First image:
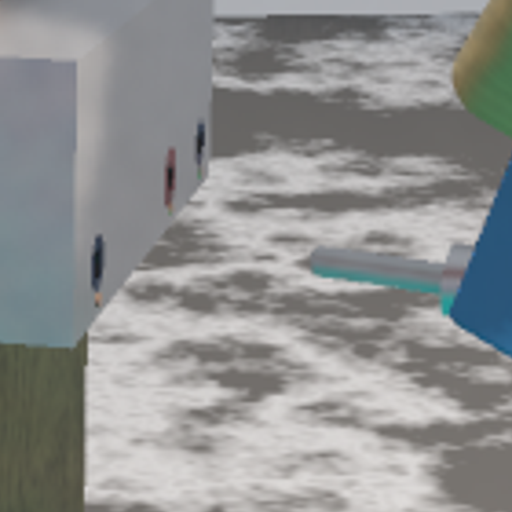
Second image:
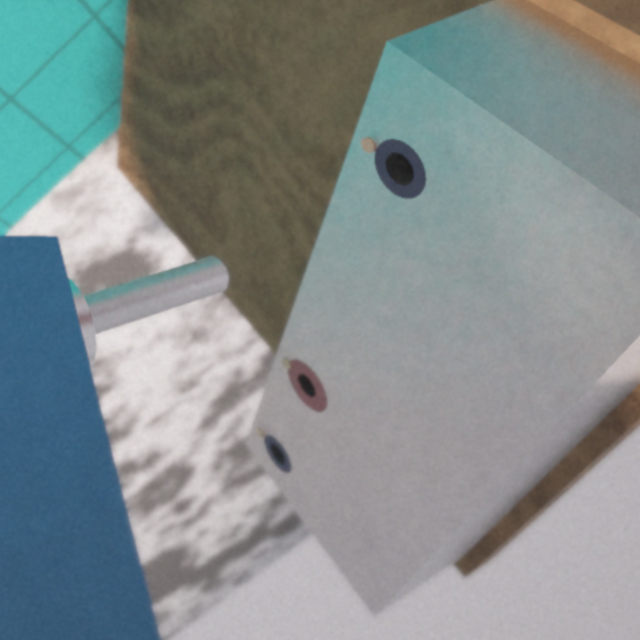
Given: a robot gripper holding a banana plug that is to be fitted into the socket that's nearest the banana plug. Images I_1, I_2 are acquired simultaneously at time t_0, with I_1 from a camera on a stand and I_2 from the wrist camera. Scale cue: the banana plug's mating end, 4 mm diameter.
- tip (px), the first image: [312, 260]
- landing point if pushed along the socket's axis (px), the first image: [97, 244]
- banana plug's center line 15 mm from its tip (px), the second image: [99, 312]
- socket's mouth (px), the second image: [399, 168]
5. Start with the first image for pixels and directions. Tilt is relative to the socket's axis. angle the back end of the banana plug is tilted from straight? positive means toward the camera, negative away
+8°
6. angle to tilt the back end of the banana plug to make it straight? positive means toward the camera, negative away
-8°
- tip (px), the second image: [220, 272]
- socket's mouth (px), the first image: [97, 263]
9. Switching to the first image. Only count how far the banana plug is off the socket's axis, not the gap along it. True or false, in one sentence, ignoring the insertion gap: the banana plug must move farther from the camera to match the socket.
True, it must move farther from the camera.
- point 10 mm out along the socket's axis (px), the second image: [334, 198]
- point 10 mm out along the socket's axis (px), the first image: [173, 268]
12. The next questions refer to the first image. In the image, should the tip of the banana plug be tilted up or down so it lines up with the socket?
down
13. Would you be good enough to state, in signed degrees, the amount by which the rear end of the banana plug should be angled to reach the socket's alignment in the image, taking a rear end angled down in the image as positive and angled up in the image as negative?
-4°
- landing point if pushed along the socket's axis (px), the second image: [415, 182]
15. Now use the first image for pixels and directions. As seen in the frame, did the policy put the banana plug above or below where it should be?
Above
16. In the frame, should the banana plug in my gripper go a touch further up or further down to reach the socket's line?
down
